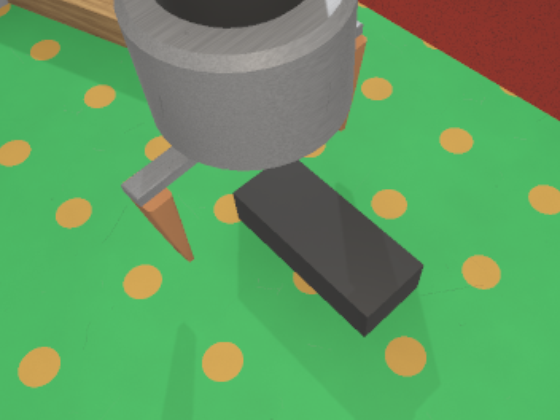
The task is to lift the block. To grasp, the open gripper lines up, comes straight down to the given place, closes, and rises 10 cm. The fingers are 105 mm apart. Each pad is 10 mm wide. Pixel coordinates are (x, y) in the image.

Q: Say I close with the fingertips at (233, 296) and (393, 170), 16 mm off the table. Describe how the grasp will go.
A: It's held firmly, and lifts cleanly.
